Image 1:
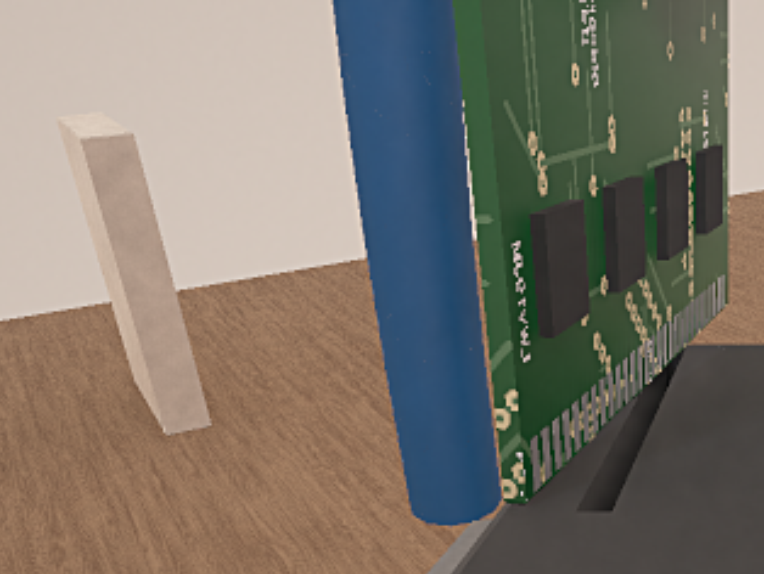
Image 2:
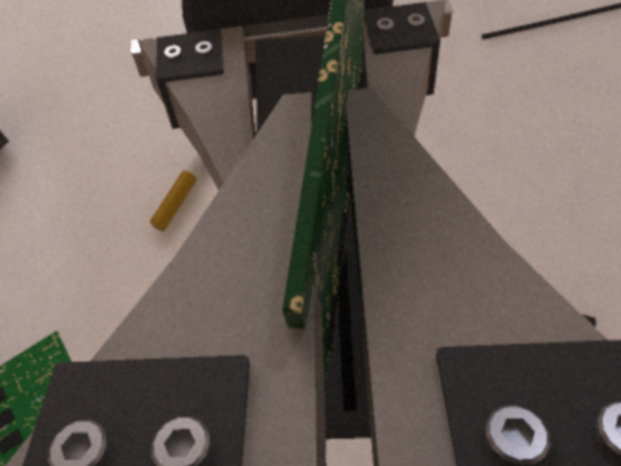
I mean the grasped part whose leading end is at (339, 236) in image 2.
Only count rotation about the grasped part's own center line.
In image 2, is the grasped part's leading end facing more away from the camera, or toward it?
Away
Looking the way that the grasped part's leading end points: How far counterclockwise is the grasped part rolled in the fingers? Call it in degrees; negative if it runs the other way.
-10
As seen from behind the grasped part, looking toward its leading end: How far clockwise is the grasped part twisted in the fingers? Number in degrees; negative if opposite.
10
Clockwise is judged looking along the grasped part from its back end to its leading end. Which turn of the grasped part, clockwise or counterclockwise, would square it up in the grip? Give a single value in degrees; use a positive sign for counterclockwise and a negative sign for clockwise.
10
